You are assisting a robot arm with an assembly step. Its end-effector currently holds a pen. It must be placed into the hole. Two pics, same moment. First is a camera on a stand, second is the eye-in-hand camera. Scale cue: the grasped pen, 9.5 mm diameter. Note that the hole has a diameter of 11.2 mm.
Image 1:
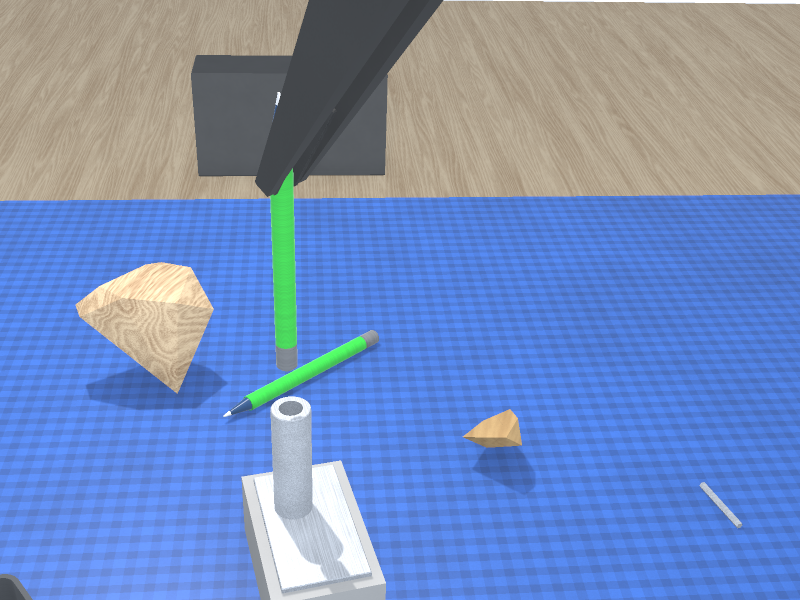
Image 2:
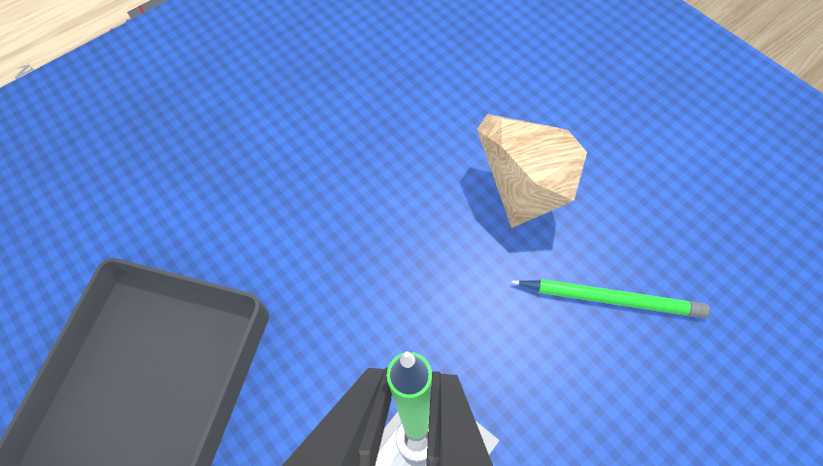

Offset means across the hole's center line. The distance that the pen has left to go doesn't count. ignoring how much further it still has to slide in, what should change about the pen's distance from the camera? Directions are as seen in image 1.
make it closer
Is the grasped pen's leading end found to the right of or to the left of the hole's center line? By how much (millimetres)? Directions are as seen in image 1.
Left, 1.2 mm
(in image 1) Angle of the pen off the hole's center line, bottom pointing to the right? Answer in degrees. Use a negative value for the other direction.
0
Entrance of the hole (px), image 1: (290, 408)
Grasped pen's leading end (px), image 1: (286, 366)
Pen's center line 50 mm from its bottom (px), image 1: (284, 269)
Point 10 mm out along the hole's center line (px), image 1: (290, 390)
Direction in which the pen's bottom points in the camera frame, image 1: [-0.03, 0.85, 0.52]
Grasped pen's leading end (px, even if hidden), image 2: (416, 428)
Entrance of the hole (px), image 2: (416, 438)
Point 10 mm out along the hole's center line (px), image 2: (416, 436)
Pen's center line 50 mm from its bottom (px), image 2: (414, 412)
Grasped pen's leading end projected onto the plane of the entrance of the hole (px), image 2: (416, 434)
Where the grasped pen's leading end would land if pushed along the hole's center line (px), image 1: (288, 406)
